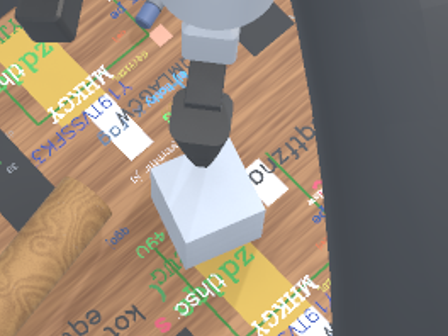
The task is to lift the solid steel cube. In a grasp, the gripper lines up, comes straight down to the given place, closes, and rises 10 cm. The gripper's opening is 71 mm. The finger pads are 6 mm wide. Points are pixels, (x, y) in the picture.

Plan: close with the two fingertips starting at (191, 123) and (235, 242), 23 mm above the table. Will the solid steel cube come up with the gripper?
Yes
